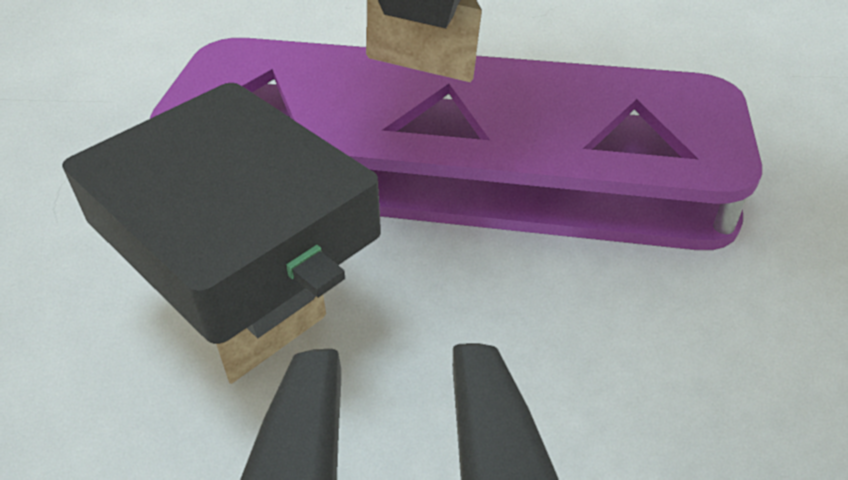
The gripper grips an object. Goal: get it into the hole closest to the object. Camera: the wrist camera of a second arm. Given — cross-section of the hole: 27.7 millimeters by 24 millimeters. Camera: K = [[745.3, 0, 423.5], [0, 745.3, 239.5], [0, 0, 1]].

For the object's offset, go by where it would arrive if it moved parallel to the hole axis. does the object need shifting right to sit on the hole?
yes
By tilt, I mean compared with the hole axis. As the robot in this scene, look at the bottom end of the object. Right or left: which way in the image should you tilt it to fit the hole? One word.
right
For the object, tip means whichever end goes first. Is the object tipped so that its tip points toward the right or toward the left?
Its tip points toward the left.
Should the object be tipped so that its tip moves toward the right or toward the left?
Its tip should move toward the right.
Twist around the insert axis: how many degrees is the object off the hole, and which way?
8°, clockwise
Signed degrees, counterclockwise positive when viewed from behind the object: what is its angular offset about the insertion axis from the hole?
-8
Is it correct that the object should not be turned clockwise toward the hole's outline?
Yes
